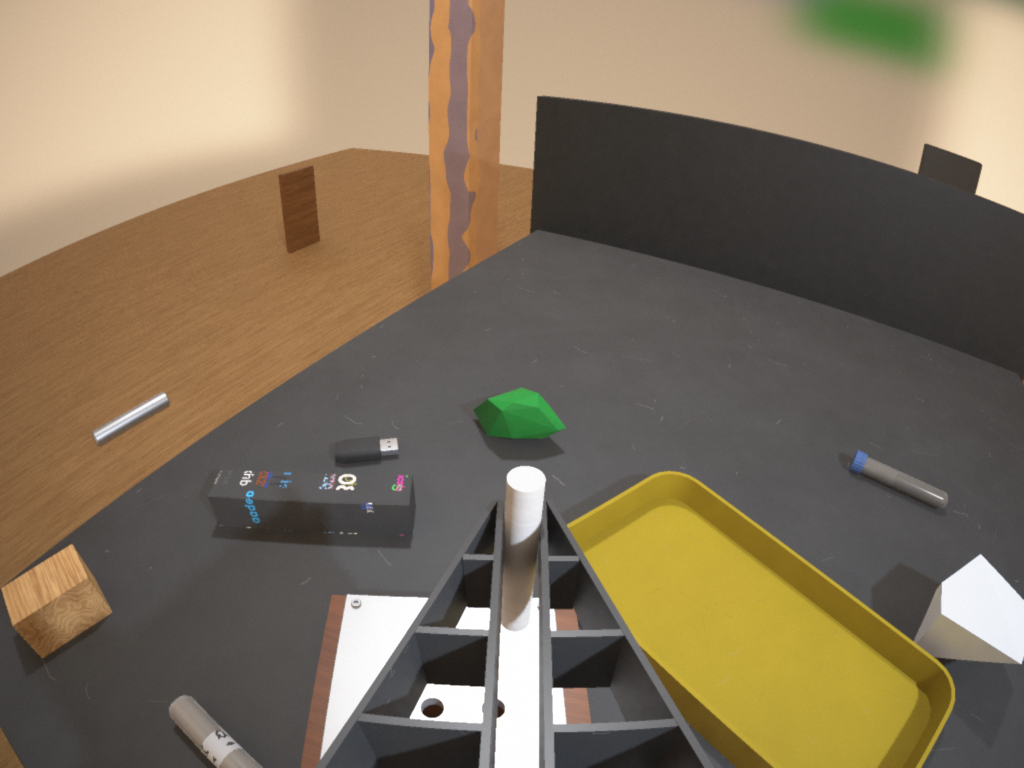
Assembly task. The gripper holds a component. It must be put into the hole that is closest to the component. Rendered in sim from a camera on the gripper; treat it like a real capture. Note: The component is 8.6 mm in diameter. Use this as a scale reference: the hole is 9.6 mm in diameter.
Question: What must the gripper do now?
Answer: Move the component 0.55 cm left and 0.24 cm away from the camera. Then slide it straight in.
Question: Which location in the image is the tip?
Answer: [514, 619]
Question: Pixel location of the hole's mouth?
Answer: [493, 708]
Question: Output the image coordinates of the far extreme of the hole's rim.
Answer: [494, 698]
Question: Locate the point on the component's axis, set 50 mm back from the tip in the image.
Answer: [524, 498]
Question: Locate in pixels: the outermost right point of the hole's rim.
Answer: [505, 709]
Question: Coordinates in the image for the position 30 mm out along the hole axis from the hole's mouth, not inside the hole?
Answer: [494, 675]
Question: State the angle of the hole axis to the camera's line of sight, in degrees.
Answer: 24°
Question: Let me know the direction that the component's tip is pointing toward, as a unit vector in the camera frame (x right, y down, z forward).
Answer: [-0.04, 0.84, 0.53]
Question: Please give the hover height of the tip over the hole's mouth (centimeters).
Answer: 7.26 cm
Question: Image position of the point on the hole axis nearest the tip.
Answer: [496, 612]
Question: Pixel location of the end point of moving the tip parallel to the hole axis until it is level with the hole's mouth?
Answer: [507, 714]
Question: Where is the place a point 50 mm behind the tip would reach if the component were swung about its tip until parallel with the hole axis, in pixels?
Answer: [523, 502]
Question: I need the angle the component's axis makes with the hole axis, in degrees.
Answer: 1°
